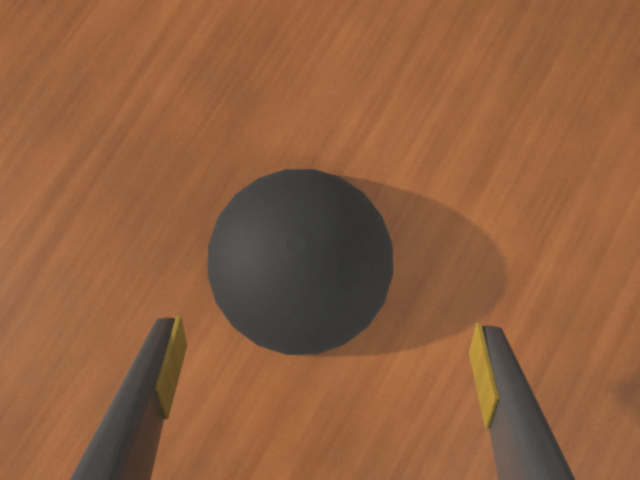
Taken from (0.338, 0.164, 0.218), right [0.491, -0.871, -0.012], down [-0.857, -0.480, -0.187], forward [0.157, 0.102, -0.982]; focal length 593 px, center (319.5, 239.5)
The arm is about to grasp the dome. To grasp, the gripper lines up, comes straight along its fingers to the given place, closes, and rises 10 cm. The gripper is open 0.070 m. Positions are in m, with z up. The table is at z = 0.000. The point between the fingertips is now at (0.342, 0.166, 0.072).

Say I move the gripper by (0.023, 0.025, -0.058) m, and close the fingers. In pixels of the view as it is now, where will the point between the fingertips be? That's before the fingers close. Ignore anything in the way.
(297, 246)

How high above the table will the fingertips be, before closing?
0.014 m

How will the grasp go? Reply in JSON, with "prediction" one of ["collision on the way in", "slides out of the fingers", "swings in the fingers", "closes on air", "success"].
{"prediction": "success"}

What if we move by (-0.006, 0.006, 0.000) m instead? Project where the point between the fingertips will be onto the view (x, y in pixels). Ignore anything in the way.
(295, 343)

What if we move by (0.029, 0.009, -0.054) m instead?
(346, 250)

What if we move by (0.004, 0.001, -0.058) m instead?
(331, 328)

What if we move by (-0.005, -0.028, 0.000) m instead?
(419, 411)
